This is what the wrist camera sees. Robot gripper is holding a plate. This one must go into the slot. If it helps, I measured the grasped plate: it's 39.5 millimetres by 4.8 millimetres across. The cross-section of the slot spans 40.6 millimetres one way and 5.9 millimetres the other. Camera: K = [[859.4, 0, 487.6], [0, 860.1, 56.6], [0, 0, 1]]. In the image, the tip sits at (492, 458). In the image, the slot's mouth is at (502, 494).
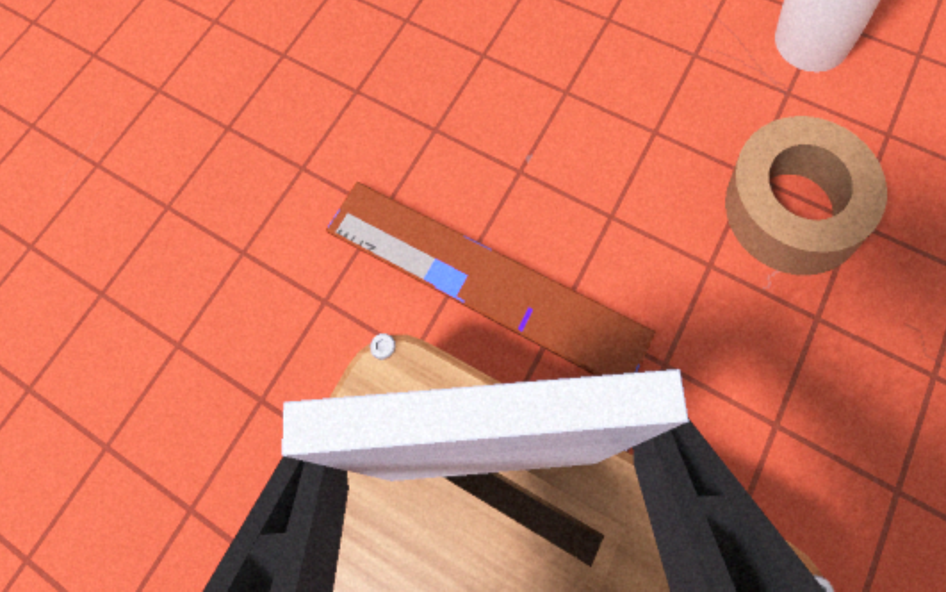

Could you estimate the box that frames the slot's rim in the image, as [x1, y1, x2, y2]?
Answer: [406, 427, 604, 567]

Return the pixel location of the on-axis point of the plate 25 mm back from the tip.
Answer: (491, 451)

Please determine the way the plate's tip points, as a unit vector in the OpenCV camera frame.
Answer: [0.01, 0.46, 0.89]

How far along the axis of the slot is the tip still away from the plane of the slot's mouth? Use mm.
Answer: Unclear from nearly end-on: roughly 0 to 11 mm. A side view would settle it.

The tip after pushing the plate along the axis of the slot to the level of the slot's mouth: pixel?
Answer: (494, 460)

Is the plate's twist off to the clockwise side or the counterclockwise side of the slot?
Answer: counterclockwise

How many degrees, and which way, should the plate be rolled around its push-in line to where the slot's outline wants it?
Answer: 33° clockwise.

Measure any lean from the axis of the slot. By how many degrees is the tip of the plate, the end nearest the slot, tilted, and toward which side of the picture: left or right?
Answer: 5° to the left

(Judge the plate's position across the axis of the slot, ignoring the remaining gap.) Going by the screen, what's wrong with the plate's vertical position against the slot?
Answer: It's high

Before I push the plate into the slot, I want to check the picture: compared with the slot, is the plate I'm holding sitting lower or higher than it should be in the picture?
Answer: higher

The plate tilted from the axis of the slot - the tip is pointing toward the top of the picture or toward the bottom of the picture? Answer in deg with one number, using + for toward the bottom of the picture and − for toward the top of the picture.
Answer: -3

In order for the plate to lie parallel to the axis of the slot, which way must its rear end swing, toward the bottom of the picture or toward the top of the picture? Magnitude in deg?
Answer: up, 3 degrees
